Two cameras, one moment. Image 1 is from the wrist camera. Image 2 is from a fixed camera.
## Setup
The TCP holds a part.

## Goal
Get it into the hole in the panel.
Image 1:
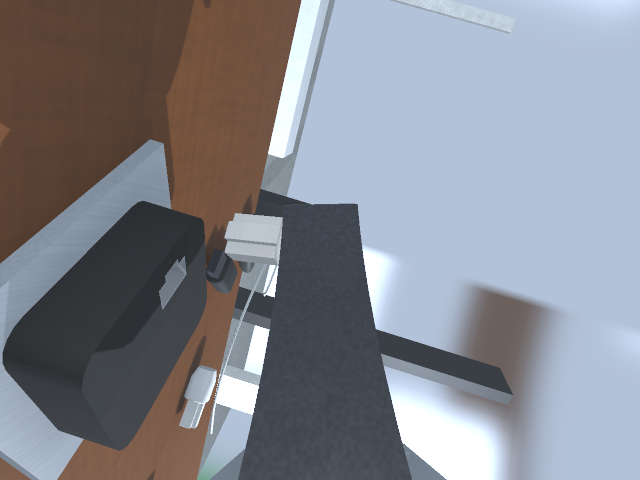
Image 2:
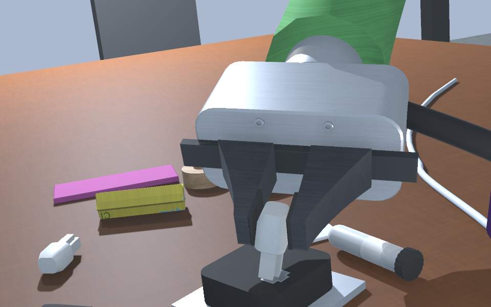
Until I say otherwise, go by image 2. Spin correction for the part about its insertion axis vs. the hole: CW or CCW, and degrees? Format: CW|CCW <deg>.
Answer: CW 27
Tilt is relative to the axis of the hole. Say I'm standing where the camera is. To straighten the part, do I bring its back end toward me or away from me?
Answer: Away
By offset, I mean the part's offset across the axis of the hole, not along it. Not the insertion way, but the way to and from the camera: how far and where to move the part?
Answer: 16.4 mm farther from the camera
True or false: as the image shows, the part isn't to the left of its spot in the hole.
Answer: False
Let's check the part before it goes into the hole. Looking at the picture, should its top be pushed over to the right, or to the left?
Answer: Left
